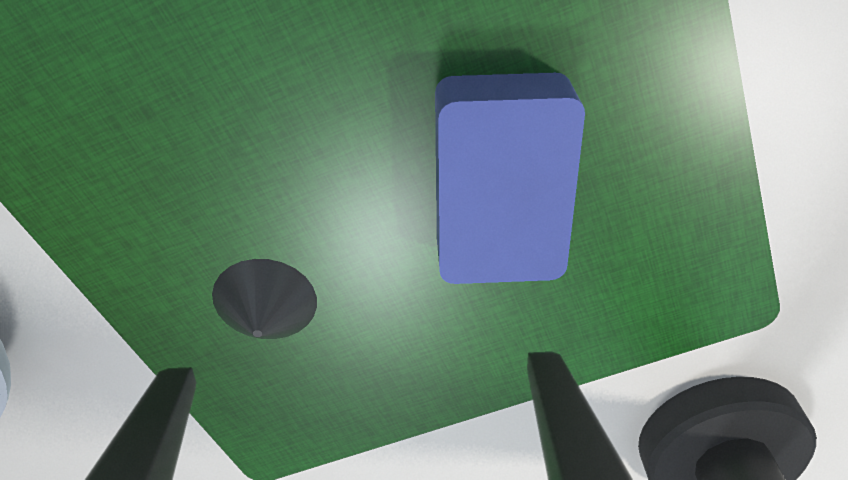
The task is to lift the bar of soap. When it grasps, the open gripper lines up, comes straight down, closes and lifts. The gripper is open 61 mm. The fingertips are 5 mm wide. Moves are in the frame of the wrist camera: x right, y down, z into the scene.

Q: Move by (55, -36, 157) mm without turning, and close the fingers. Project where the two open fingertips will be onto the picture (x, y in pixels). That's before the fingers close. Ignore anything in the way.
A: (457, 212) and (608, 206)

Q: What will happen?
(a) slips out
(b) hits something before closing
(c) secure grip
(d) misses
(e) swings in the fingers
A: b

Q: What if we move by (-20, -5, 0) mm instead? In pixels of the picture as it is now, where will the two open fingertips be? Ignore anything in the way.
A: (85, 347) and (419, 332)

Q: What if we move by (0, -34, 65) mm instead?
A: (270, 207) and (493, 198)

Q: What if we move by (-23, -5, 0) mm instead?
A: (70, 346) and (404, 332)

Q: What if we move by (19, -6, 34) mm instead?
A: (322, 323) and (587, 312)

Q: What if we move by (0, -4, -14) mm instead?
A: (167, 369) and (539, 353)
